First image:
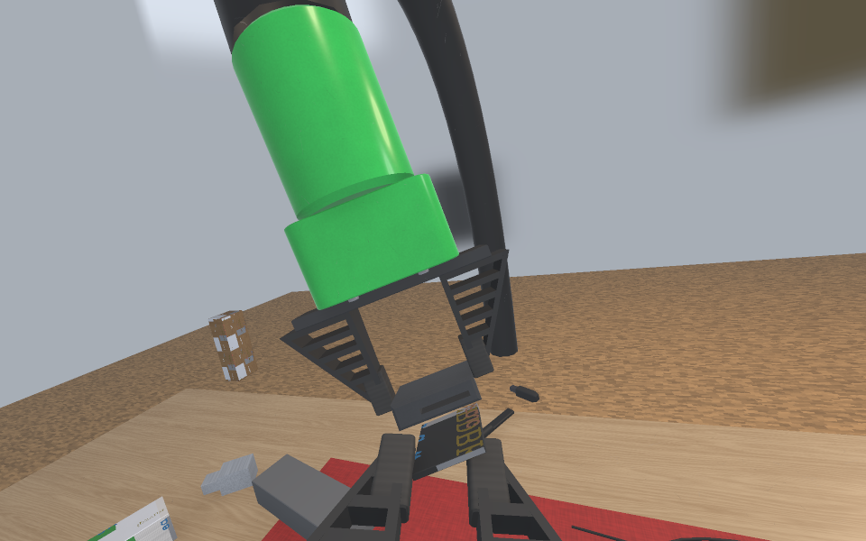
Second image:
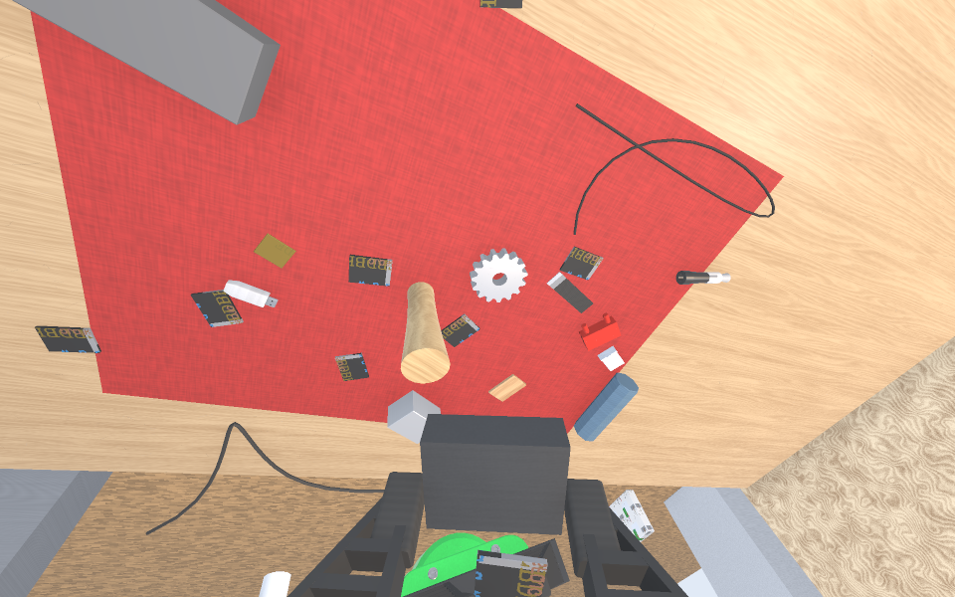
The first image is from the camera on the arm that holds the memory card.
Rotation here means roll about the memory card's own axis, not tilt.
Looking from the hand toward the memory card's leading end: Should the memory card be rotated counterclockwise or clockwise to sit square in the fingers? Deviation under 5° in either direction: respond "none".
Clockwise
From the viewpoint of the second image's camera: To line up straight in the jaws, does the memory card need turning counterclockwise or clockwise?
Counterclockwise
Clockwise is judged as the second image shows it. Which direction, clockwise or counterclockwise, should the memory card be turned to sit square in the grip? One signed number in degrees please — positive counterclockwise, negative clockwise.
25
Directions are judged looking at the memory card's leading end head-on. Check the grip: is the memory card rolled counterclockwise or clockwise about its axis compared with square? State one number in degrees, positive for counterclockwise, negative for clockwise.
-25
